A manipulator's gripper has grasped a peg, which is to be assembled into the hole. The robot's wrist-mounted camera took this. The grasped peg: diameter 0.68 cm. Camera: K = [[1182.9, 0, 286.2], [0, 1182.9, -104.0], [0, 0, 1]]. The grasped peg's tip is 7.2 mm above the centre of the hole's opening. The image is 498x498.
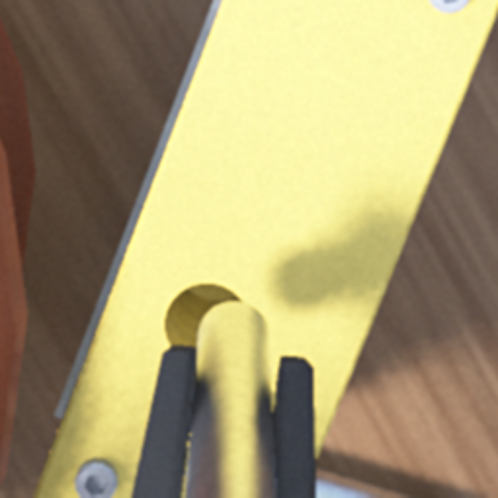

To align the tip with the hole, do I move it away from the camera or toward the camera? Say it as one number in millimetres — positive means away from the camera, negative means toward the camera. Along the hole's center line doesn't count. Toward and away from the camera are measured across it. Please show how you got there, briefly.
Tip at x=234, y=331, hole at x=207, y=324
Gap along the axis ≈ 7.2 mm
Pushed straight in, it lands at x=237, y=300
Its miss has a component of 28.5 px toward the camera
Scale that way ≈ 9.48 px/mm
Offset = 28.5 / 9.48 = 3.0 mm
=> 3.0
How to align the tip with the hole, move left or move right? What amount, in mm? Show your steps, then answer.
Tip at x=234, y=331, hole at x=207, y=324
Gap along the axis ≈ 7.2 mm
Pushed straight in, it lands at x=237, y=300
Its miss has a component of 26.6 px right
Scale that way ≈ 9.78 px/mm
Offset = 26.6 / 9.78 = 2.7 mm
=> Left, 2.7 mm
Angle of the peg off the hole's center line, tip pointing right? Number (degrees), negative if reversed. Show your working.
Tip at x=234, y=331
20 mm back along its center line: x=231, y=450
If it were straight, that would be at x=221, y=444
The difference has a component of 10.6 px right
At about 12.62 px/mm, that's 10.6 / 12.62 = 0.8 mm
Its back end leans asin(0.8 / 20) = 2° that way, so its tip points left
=> -2
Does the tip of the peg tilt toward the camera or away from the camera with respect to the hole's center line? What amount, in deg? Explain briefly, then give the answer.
Tip at x=234, y=331
20 mm back along its center line: x=231, y=450
If it were straight, that would be at x=221, y=444
The difference has a component of 4.8 px away from the camera
At about 12.12 px/mm, that's 4.8 / 12.12 = 0.4 mm
Its back end leans asin(0.4 / 20) = 1° that way, so its tip points toward the camera
=> Toward, 1 degree
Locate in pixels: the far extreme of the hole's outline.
x=201, y=366
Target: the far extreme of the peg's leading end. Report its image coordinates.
x=230, y=357
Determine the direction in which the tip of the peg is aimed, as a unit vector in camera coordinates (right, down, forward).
[-0.04, -0.10, 0.99]
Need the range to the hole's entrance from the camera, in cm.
12.9 cm
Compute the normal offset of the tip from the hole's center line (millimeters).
4.1 mm
